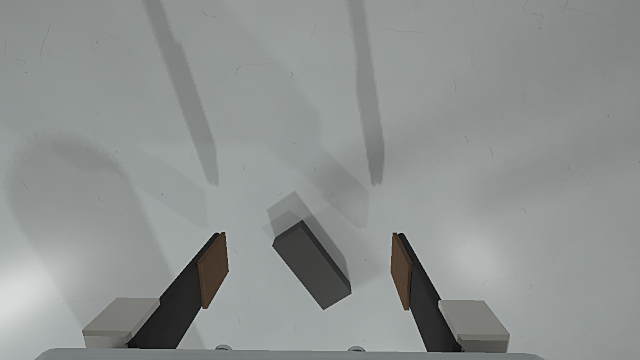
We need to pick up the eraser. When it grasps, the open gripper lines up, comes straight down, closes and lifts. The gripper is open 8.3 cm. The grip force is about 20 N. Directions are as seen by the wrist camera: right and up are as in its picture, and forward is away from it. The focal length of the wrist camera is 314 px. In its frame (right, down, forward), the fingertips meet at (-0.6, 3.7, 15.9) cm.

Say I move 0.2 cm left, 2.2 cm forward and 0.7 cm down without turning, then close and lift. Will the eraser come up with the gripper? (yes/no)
yes

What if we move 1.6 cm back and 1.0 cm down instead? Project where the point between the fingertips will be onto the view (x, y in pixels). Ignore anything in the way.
(307, 282)

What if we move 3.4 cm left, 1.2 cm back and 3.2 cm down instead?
(236, 327)
